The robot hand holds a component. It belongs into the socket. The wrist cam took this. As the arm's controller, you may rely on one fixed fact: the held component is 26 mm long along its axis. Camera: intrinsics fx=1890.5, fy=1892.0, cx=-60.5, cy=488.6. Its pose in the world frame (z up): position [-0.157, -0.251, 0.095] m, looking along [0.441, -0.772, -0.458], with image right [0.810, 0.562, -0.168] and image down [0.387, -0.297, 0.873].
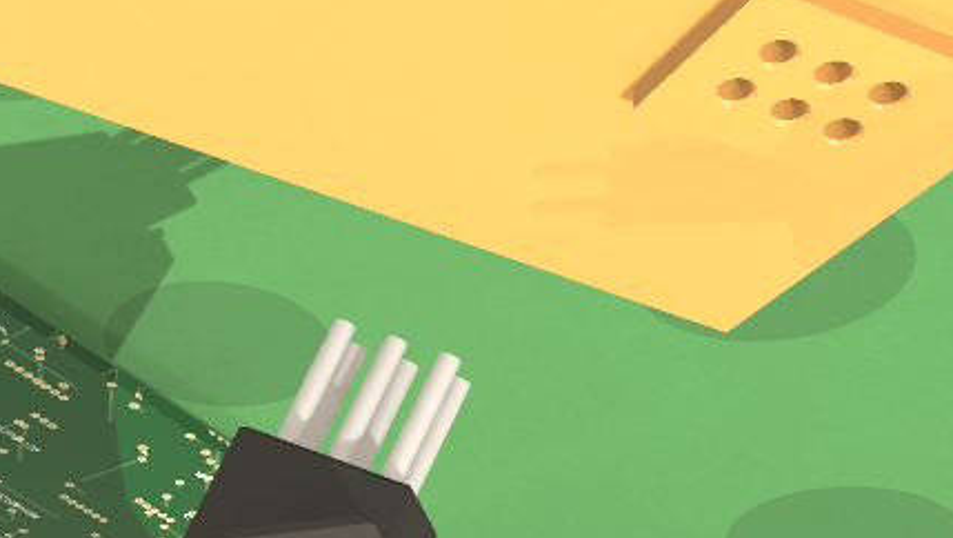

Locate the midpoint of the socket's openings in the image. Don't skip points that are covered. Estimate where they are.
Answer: (810, 94)

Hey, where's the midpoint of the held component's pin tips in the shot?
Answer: (402, 352)

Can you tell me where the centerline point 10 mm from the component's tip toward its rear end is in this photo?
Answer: (332, 494)

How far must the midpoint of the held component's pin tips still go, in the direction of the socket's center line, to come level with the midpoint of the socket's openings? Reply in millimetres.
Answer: 9 mm

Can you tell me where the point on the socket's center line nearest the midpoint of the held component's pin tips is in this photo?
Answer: (818, 230)

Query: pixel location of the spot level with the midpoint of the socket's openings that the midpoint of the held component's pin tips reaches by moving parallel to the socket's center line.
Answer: (410, 230)

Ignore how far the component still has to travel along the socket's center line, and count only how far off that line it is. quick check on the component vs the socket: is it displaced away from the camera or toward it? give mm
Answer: away from the camera, 11 mm

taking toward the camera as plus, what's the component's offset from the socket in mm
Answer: -11 mm

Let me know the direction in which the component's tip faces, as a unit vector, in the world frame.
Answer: [0.10, 0.41, -0.91]

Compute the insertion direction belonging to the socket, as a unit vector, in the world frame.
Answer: [0.00, 0.00, -1.00]

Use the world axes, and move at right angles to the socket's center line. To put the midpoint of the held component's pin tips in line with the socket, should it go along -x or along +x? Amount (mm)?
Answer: +x, 5 mm

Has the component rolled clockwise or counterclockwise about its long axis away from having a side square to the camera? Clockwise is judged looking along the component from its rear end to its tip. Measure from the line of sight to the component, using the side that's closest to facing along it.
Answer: Counterclockwise

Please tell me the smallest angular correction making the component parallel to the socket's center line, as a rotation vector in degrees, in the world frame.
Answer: [-24, 6, 0]

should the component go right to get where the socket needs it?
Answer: yes

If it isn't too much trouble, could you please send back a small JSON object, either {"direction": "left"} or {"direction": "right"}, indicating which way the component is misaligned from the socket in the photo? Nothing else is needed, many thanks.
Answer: {"direction": "left"}

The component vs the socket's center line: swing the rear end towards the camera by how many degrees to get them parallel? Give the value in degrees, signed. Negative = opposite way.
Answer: 11

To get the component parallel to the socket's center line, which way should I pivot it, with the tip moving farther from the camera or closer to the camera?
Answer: Farther

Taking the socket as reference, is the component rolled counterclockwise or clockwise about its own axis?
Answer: Counterclockwise
